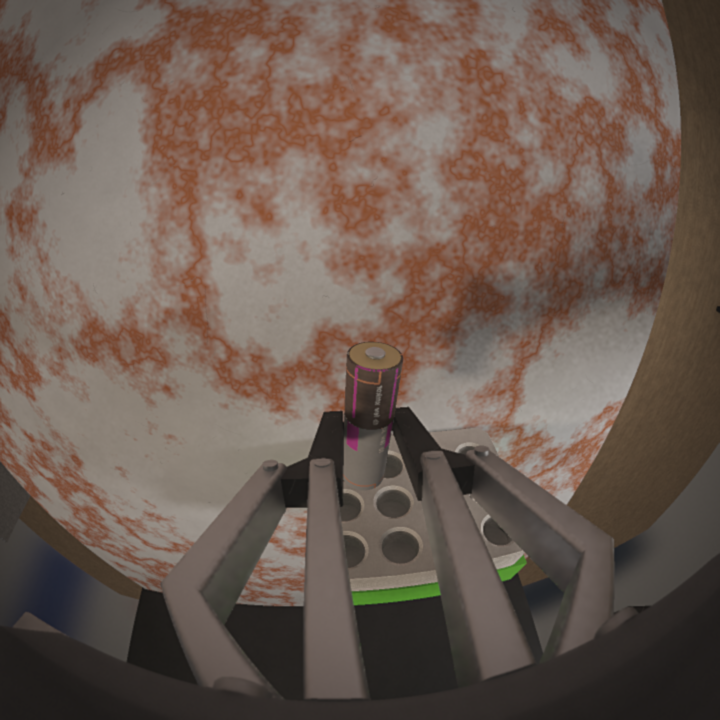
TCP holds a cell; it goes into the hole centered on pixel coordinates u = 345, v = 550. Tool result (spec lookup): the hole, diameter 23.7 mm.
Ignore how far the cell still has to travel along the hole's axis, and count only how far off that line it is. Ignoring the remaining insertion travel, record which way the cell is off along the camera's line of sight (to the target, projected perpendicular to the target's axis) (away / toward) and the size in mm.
Away, 16.1 mm

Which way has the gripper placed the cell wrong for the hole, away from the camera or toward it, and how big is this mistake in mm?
Away from the camera, 16.1 mm.

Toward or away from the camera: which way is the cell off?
Away from the camera

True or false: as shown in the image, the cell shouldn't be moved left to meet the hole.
False

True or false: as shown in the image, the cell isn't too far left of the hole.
True

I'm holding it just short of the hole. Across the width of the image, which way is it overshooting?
To the right.

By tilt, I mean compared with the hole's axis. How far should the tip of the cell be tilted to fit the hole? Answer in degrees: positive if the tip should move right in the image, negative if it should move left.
+4.0°

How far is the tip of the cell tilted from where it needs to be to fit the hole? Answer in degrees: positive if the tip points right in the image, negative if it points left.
-4.0°
